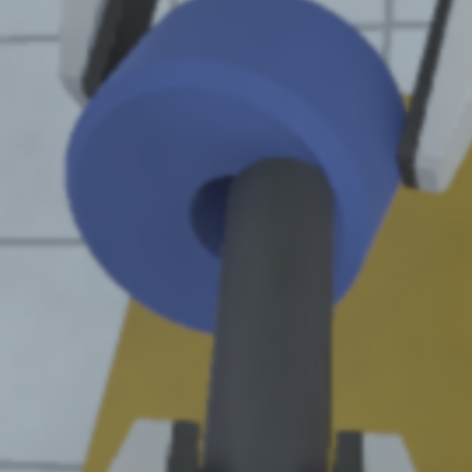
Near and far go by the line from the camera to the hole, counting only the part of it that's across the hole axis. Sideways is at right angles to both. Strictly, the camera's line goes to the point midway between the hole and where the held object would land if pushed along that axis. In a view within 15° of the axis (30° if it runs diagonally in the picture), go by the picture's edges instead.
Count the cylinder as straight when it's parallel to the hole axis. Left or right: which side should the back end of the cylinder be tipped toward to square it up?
Left
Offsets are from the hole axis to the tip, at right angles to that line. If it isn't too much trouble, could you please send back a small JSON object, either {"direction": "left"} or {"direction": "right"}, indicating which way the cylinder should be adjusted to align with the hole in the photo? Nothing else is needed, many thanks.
{"direction": "left"}
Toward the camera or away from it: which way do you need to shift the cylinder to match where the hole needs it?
Away
